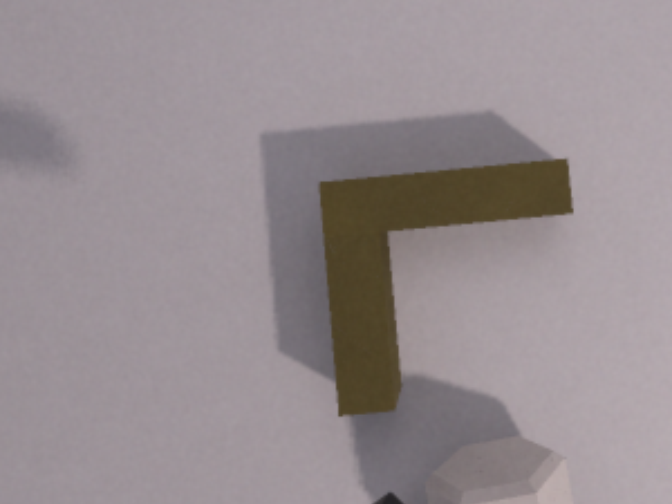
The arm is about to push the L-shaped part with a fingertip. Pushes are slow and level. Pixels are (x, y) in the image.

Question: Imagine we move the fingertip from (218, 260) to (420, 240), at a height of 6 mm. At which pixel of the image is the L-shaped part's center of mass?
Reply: (413, 245)

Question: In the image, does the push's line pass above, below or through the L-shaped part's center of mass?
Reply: Through it

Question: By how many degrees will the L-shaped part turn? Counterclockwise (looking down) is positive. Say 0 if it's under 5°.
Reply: 0
